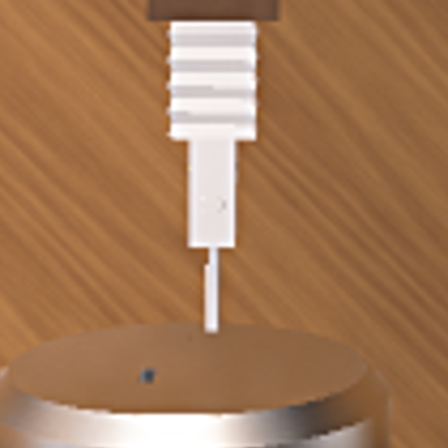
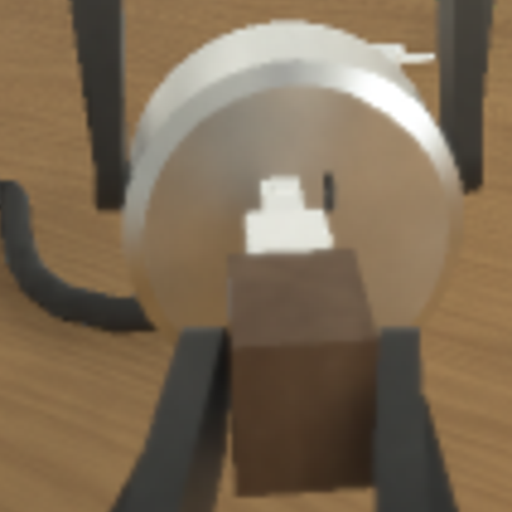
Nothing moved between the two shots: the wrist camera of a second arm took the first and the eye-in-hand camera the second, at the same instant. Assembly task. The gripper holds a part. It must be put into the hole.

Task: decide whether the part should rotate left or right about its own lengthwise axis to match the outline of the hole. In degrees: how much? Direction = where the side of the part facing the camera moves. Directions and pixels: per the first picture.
Can't tell exactly from this view: probably between 18 degrees left and 14 degrees right. A closer look or another angle would help.
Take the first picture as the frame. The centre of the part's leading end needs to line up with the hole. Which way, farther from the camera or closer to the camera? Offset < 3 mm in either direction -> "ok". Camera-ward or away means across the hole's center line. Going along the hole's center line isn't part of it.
ok
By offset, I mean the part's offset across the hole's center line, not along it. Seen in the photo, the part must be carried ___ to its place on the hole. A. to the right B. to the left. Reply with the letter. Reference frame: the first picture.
B
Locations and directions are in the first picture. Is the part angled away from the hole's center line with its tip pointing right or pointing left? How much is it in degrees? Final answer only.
left, 1 degree
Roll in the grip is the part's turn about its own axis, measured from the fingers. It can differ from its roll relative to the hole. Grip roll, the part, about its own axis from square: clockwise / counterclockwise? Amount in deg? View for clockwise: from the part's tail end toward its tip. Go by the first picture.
Hard to tell from this view: somewhere between 25 degrees clockwise and 7 degrees counterclockwise. A closer look or another angle would help.
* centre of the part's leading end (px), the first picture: (214, 326)
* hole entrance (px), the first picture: (147, 376)
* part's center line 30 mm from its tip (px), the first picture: (215, 24)
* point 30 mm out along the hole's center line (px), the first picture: (145, 76)
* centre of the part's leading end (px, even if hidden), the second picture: (275, 209)
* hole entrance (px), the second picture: (328, 193)
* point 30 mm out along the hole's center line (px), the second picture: (355, 291)
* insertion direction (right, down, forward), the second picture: [-0.15, -0.15, 0.98]
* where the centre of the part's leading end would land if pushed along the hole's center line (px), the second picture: (273, 195)
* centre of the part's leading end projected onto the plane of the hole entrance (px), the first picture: (214, 376)
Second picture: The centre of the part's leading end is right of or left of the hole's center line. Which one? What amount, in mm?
left, 6.5 mm
